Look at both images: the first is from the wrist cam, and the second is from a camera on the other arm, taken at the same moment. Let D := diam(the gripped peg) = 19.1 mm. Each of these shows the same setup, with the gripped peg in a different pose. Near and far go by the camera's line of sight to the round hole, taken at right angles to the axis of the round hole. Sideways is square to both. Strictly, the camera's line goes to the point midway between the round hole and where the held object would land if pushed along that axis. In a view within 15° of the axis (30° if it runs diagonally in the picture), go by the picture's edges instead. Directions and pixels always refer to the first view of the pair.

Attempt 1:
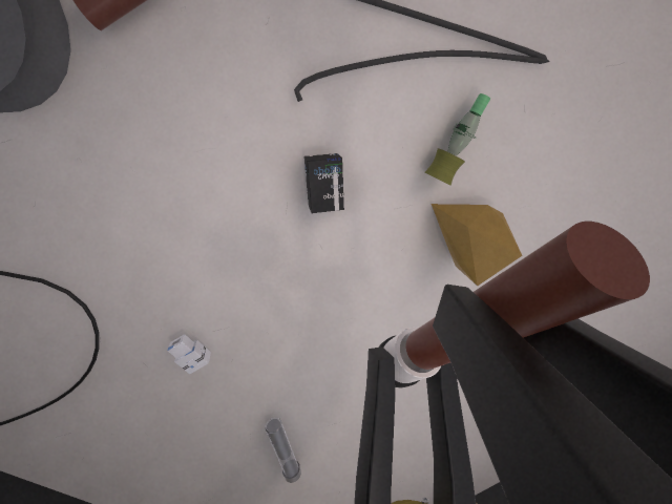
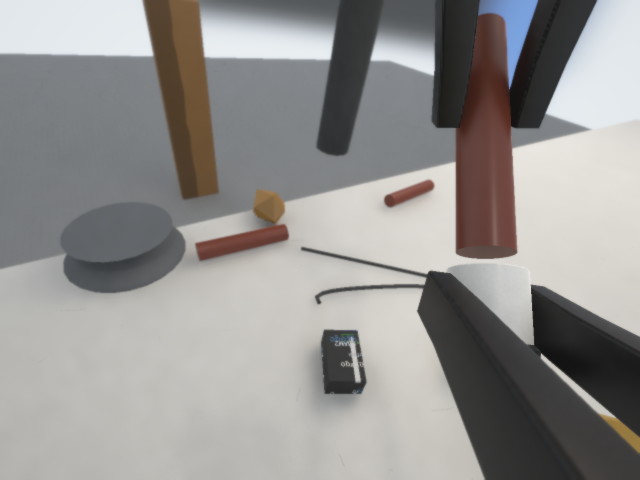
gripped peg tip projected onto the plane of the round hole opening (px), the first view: (419, 351)

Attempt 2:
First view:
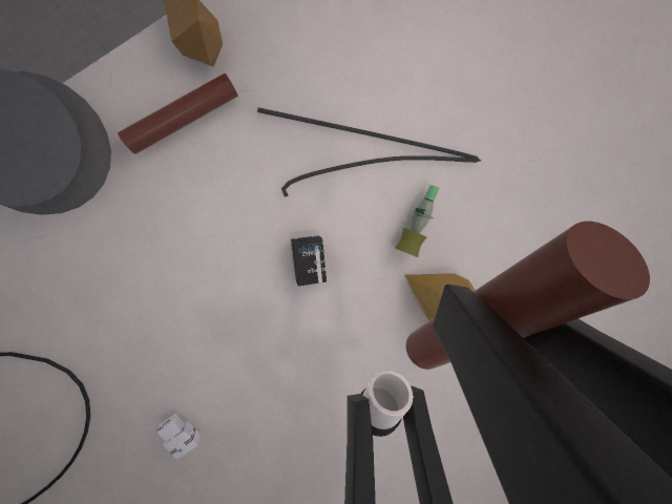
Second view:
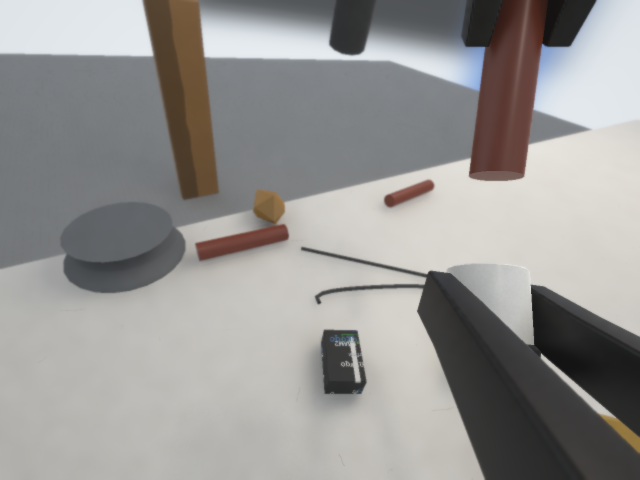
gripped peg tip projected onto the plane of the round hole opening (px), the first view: (401, 382)
